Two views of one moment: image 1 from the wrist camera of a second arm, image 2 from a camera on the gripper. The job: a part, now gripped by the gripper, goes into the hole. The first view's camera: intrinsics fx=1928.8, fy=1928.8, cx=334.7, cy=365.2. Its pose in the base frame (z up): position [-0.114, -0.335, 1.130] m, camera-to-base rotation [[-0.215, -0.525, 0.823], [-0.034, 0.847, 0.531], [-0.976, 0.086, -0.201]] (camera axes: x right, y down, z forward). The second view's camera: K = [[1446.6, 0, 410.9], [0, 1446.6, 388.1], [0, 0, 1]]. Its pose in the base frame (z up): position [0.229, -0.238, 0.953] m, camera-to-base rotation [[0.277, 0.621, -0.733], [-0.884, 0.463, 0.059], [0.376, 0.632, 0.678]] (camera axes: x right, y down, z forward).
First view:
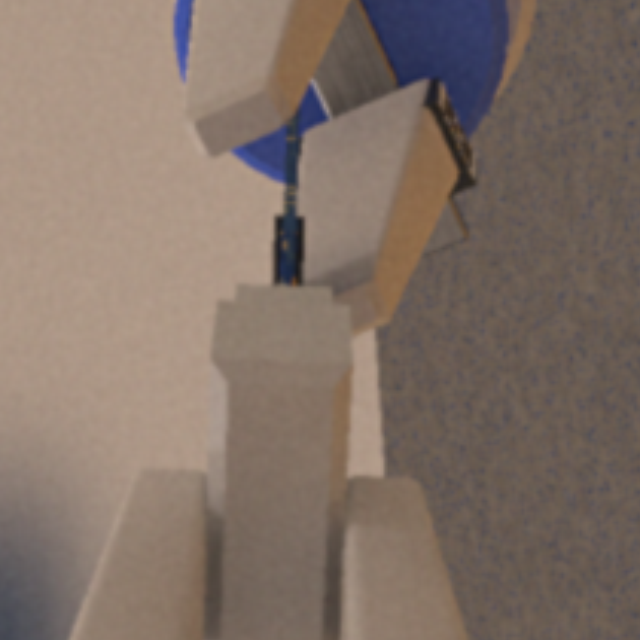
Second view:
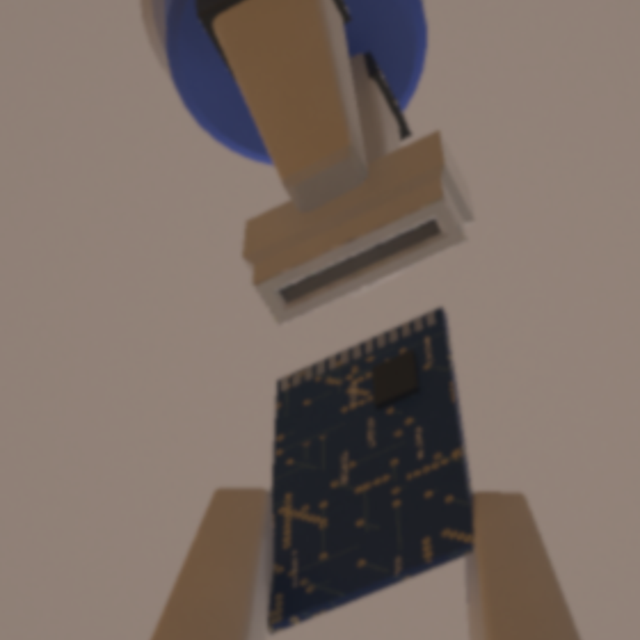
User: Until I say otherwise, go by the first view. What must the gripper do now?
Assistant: It's lined up and straight, so slide it straight in.
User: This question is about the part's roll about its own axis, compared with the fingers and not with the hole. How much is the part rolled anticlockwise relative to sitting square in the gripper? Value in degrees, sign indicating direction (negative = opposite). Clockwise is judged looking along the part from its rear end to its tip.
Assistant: +28
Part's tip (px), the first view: (285, 347)
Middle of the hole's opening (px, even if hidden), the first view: (278, 449)
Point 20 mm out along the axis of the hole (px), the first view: (281, 369)
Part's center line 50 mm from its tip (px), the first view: (290, 206)
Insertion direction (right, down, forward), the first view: [0.01, 0.39, -0.92]
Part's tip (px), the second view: (360, 347)
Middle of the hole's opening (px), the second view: (359, 263)
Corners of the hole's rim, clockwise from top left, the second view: (277, 292), (434, 220), (442, 234), (286, 306)
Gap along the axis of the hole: 26.7 mm
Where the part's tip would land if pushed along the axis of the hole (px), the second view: (357, 262)
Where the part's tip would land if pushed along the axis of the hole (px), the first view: (281, 450)
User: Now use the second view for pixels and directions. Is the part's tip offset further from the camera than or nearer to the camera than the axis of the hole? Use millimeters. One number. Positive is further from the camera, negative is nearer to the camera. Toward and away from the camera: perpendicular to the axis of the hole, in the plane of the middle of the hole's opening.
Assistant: -0.2
